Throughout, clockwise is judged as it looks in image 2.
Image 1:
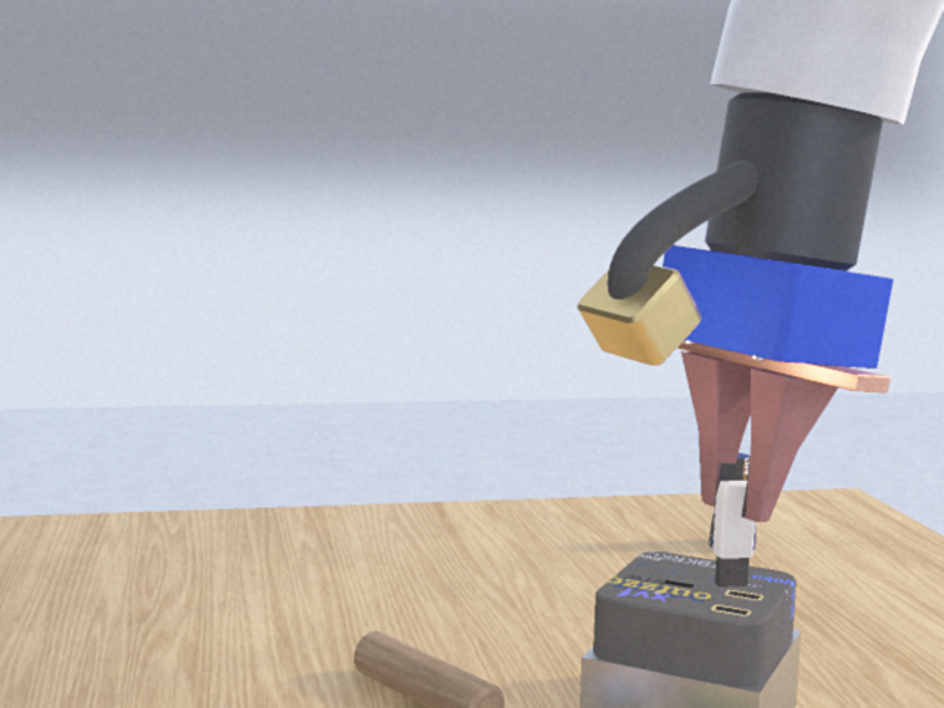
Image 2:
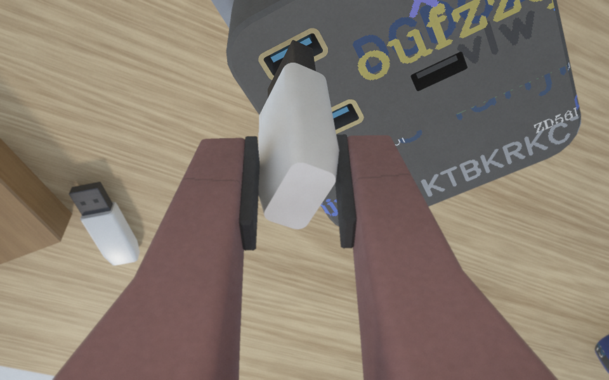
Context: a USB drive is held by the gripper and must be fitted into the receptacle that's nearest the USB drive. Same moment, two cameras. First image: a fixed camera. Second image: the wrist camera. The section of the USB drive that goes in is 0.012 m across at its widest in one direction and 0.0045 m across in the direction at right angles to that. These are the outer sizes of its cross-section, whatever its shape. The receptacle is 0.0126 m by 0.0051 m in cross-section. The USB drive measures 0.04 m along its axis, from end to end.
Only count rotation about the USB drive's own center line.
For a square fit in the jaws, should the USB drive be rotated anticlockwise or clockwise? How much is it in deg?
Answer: 27° anticlockwise
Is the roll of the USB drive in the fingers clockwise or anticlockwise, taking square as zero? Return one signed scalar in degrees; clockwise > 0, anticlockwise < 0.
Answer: 27
